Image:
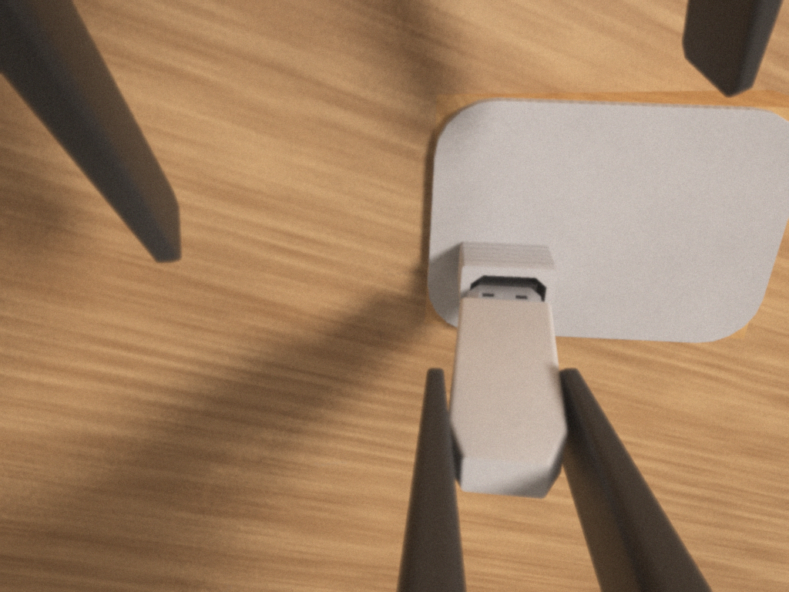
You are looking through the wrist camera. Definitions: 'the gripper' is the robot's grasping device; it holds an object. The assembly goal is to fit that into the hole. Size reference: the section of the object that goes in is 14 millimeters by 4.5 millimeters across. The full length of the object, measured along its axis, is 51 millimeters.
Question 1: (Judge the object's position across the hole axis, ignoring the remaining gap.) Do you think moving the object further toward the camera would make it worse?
No

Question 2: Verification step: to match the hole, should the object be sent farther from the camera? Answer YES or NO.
NO

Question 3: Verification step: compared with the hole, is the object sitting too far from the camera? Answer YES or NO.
YES

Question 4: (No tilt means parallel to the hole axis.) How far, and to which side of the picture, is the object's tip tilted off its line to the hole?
5° to the right

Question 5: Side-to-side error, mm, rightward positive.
-1 mm
